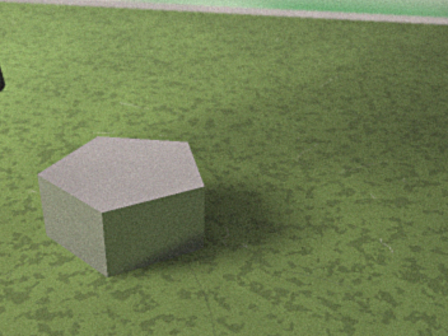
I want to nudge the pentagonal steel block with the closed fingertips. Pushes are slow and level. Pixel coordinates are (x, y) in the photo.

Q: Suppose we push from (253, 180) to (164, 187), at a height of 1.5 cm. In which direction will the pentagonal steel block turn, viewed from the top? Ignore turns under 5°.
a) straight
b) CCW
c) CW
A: a
